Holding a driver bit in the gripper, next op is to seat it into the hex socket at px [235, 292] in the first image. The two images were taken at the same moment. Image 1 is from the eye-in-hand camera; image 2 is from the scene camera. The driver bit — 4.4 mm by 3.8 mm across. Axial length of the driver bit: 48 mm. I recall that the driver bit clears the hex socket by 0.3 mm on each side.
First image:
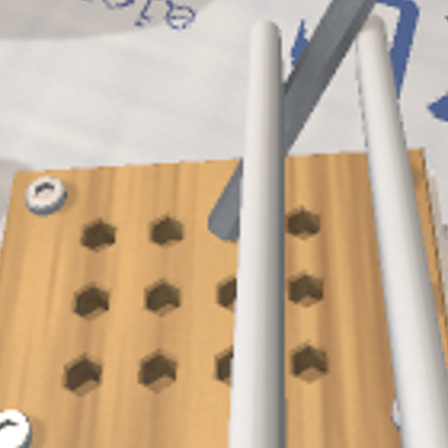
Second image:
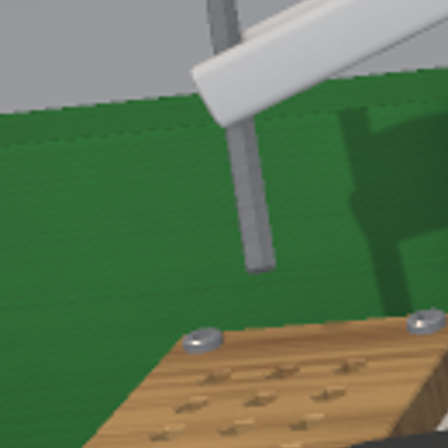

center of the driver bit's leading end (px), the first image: [222, 228]
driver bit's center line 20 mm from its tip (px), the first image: [291, 109]
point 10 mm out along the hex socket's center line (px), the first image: [228, 245]
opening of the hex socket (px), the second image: [260, 399]
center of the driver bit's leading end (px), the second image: [261, 270]
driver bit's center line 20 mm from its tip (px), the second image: [240, 131]
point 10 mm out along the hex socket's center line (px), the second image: [246, 333]
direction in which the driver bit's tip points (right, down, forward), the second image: [0.19, 0.96, -0.22]
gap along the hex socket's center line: 19.1 mm
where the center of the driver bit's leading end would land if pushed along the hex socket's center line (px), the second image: [289, 396]
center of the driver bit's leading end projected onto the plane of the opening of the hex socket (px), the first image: [235, 322]
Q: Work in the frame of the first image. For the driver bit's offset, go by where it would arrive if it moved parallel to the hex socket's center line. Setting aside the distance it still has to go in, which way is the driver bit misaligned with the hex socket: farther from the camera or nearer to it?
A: Nearer
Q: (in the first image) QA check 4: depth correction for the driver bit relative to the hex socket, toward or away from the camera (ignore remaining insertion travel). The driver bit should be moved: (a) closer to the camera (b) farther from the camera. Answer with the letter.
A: b
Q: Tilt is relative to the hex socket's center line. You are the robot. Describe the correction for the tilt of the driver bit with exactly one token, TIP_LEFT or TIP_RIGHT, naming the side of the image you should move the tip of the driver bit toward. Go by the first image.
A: TIP_RIGHT
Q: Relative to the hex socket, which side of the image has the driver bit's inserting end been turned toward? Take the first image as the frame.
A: Left
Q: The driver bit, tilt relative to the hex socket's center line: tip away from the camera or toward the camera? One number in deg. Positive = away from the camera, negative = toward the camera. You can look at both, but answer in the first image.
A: -5
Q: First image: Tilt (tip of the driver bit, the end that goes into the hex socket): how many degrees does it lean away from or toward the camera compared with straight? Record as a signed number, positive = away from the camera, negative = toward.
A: -5°
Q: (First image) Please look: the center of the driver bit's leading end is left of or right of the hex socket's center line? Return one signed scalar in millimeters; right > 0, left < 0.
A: -0.5
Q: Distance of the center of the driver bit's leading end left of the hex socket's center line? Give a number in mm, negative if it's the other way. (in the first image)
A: 0.5
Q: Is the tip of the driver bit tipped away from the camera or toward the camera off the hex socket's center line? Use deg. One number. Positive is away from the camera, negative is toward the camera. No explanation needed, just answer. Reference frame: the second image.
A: -29
